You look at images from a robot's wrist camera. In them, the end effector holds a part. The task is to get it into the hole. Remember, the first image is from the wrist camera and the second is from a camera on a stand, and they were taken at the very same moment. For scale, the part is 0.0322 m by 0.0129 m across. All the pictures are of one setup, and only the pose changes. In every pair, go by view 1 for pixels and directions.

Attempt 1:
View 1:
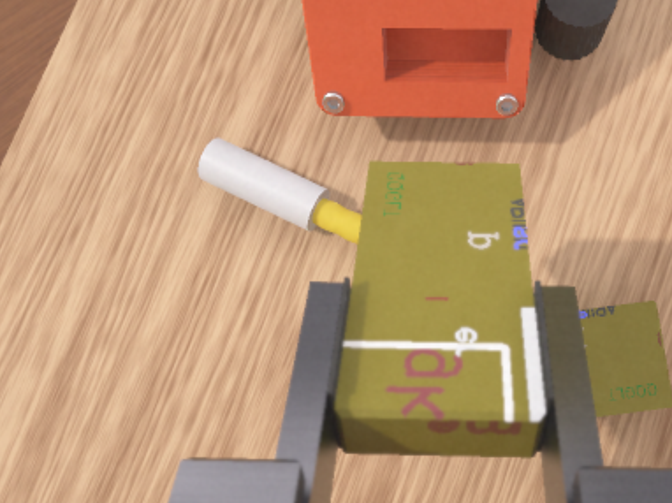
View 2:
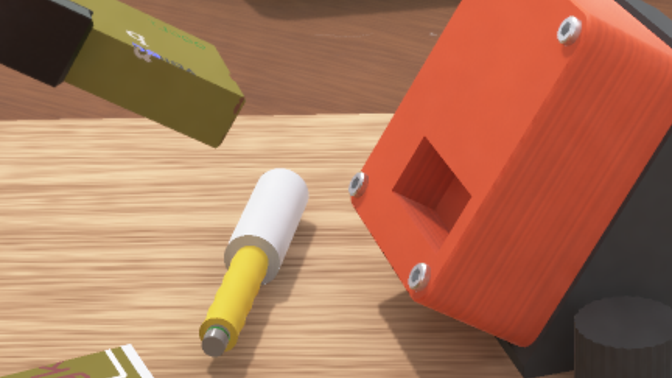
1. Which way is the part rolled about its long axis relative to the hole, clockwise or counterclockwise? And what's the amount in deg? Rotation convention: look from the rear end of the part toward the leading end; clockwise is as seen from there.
0.0°
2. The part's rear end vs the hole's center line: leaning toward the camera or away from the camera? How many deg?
0.0°
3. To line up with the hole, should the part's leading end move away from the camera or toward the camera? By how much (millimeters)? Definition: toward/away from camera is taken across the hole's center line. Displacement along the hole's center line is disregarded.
0 mm

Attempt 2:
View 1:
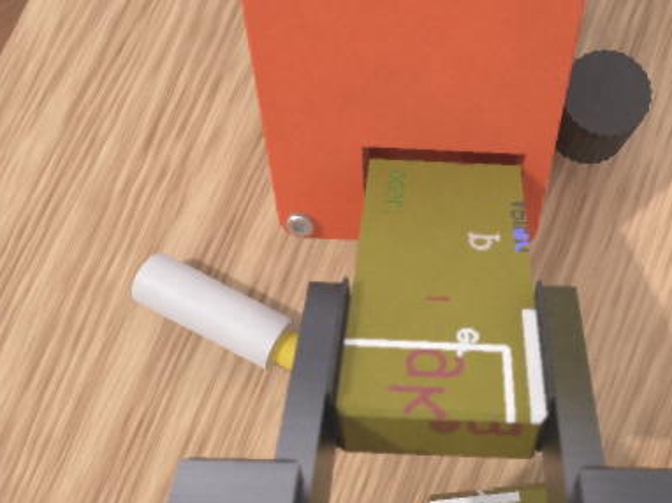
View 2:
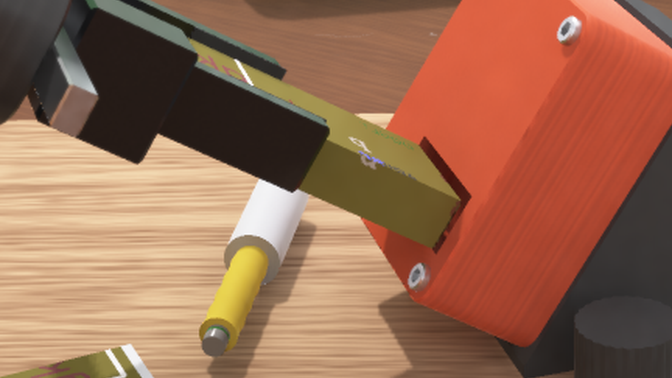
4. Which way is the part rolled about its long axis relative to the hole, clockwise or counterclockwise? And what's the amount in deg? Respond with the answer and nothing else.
0.0°
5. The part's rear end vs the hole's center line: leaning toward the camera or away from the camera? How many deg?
0.0°
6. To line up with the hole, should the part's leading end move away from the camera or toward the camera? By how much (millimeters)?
Toward, 1 mm

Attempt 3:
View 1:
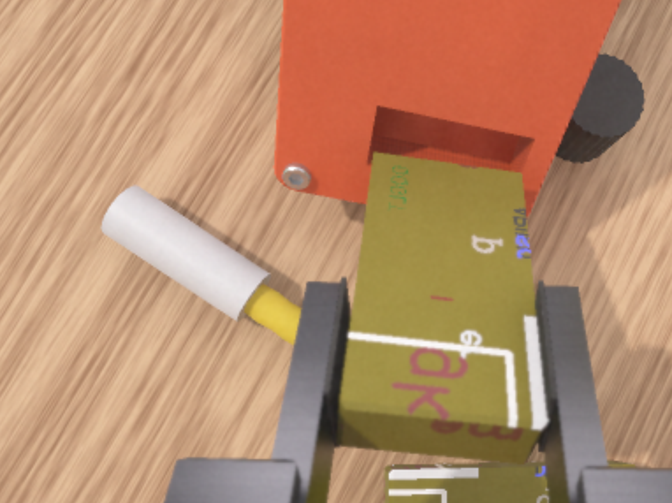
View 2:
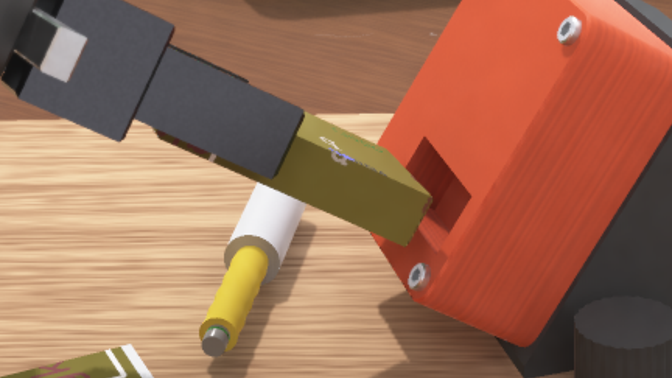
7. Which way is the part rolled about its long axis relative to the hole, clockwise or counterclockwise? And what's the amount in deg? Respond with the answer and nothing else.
Counterclockwise, 4.0°
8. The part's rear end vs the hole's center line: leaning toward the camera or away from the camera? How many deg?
0.0°
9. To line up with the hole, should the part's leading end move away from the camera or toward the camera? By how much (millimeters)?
Toward, 4 mm

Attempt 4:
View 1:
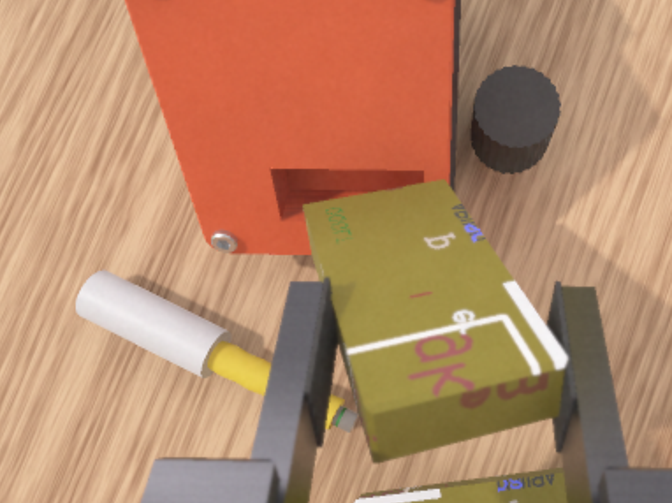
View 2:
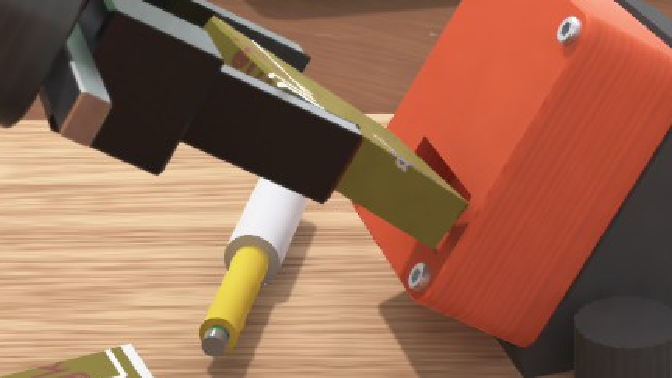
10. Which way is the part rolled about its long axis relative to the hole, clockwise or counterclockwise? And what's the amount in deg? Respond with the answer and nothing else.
Counterclockwise, 1.3°
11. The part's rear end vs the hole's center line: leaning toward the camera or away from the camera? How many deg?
Toward, 13.8°
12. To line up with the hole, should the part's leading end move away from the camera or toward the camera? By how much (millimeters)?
Away, 2 mm
